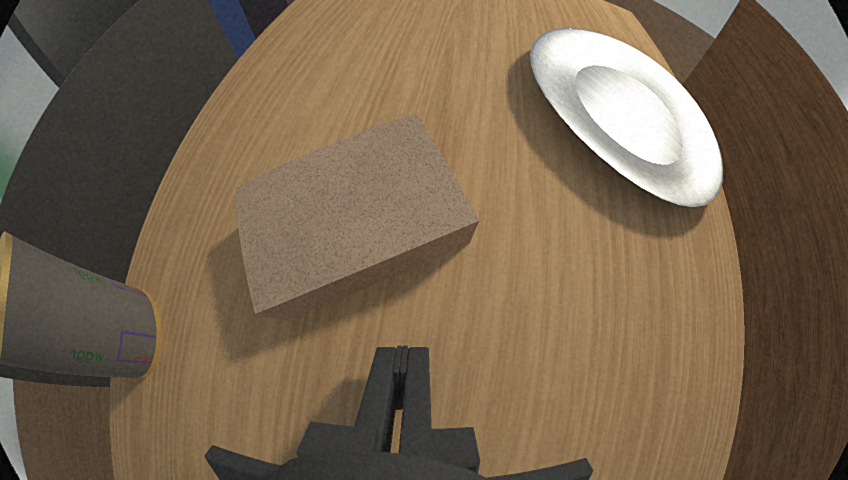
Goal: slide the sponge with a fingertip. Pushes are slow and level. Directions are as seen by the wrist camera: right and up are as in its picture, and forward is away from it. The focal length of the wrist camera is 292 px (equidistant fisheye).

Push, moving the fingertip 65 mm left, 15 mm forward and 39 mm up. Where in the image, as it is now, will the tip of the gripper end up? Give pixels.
(279, 272)

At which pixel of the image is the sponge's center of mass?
(346, 214)

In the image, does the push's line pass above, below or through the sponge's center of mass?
Below it

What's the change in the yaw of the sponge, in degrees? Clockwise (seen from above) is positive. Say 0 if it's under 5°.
25

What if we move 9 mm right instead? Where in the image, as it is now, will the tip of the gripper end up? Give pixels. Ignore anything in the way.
(423, 364)

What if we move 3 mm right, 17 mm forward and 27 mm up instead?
(410, 299)
